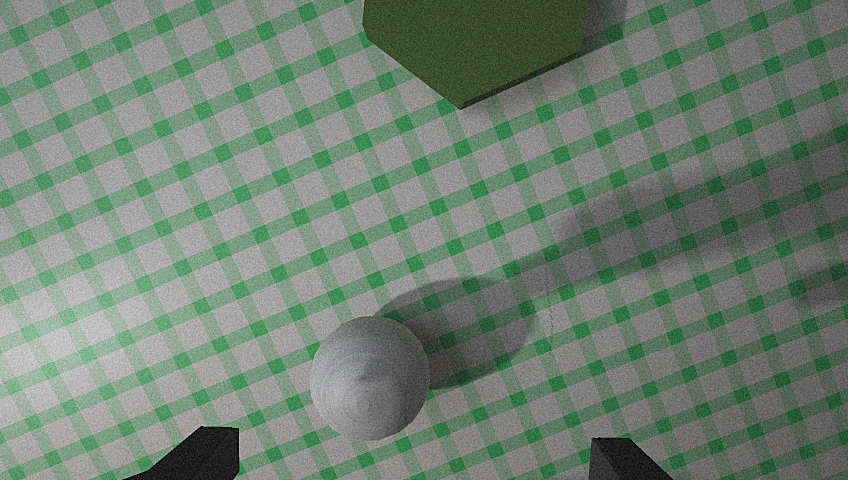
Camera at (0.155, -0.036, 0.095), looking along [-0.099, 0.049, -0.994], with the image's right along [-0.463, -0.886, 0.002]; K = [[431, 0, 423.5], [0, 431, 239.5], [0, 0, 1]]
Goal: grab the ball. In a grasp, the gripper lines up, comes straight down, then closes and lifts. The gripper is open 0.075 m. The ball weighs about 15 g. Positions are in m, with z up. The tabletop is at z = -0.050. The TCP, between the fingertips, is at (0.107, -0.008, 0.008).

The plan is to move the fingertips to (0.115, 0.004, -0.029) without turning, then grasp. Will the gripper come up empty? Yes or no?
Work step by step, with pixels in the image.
Open fingertips: (241, 372) and (492, 379)
Their height above the table: 0.021 m
Way in: clear.
The fingers overlap it by 0.015 m from their tips.
Width at the pads: 0.034 m
Once gripped, the pads press on it about 10° from head-on.
Weight: about 15 g
Center of mass: (370, 375), 0.001 m horizontally from the middle of where it's gripped
The pads can hold that.
Answer: No

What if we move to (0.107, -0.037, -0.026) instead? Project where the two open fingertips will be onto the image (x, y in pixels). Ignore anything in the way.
(375, 336) and (634, 343)

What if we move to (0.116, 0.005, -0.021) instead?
(225, 380) and (492, 388)
